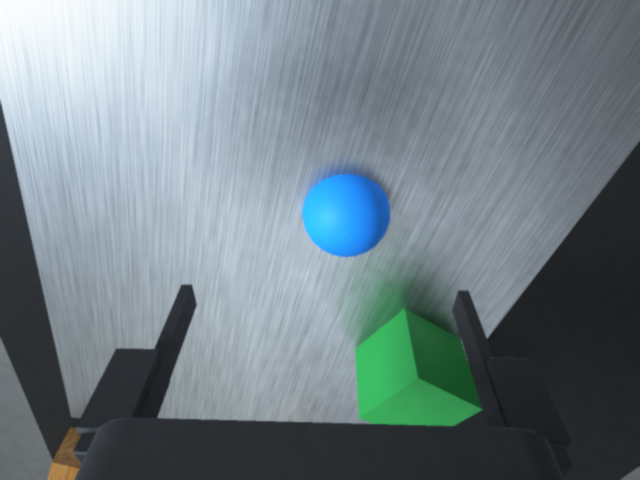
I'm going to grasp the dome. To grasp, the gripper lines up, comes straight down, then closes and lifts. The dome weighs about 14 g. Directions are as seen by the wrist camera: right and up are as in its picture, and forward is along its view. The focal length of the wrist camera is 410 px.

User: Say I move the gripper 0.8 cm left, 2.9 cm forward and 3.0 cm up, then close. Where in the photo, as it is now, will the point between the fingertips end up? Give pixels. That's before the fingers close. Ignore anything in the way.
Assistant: (306, 226)

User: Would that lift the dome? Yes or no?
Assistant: No

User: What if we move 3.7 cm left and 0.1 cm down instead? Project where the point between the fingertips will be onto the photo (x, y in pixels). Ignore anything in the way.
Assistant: (234, 298)

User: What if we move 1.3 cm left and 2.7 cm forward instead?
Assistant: (296, 288)
